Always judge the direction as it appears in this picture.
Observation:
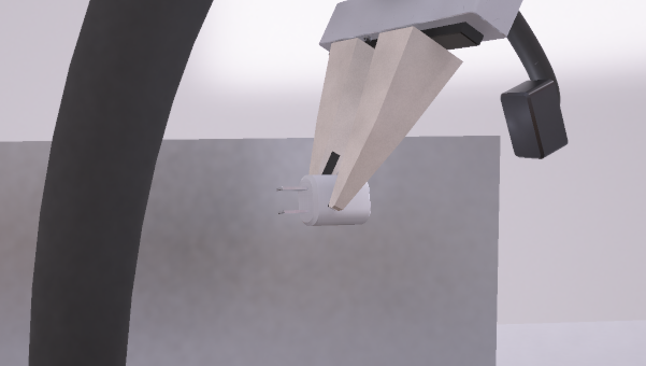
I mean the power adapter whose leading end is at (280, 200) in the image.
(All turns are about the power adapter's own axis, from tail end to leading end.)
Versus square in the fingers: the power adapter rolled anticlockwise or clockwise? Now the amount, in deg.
anticlockwise, 13.0°

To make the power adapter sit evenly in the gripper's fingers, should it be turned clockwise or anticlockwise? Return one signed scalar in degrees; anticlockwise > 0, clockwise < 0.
-13.0
